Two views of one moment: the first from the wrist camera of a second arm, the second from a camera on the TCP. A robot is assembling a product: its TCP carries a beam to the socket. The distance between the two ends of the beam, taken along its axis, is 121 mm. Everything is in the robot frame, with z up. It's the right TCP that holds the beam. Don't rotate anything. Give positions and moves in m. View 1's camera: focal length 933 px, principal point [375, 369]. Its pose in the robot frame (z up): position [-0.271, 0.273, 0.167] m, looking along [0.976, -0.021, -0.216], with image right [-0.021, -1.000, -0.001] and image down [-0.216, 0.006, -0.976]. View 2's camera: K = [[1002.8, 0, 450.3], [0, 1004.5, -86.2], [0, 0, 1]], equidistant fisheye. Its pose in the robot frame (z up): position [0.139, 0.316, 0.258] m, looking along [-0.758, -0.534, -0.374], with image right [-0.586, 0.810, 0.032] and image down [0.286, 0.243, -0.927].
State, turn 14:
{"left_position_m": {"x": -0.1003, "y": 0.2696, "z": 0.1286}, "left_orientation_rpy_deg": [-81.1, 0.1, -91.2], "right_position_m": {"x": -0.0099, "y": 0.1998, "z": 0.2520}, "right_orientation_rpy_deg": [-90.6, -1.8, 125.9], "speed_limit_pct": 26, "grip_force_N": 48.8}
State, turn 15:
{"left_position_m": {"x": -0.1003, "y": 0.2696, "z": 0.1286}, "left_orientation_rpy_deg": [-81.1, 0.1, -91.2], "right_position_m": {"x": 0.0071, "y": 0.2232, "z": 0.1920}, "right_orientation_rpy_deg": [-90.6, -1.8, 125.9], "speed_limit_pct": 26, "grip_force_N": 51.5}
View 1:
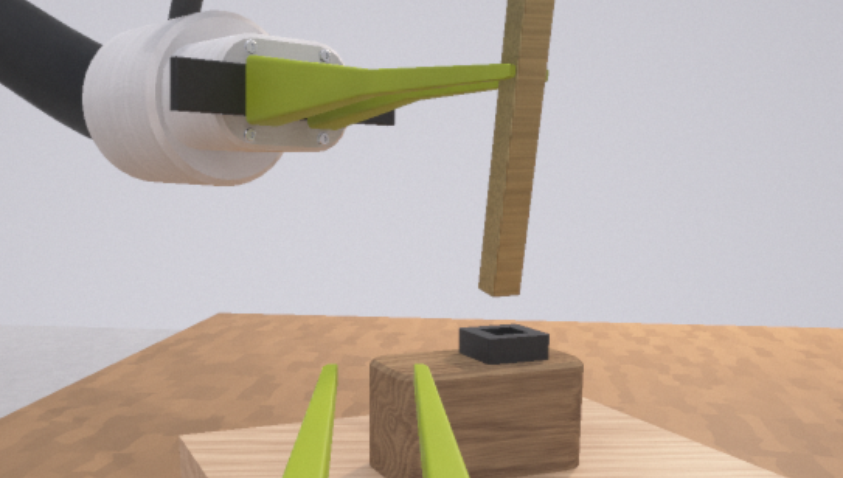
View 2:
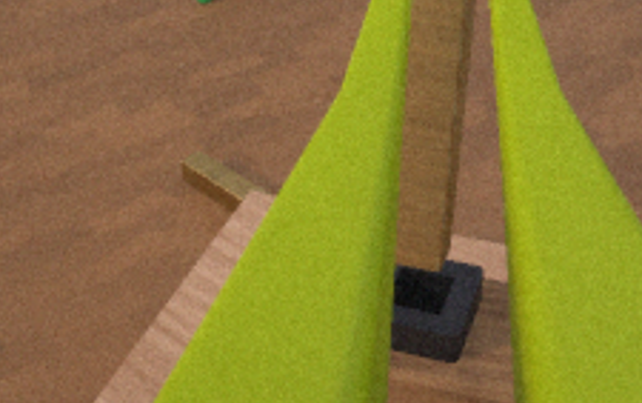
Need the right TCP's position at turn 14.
{"x": -0.0099, "y": 0.1998, "z": 0.2520}
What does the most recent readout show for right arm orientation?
[-90.6, -1.8, 125.9]
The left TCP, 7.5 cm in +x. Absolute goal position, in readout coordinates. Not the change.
{"x": -0.0253, "y": 0.2696, "z": 0.1286}
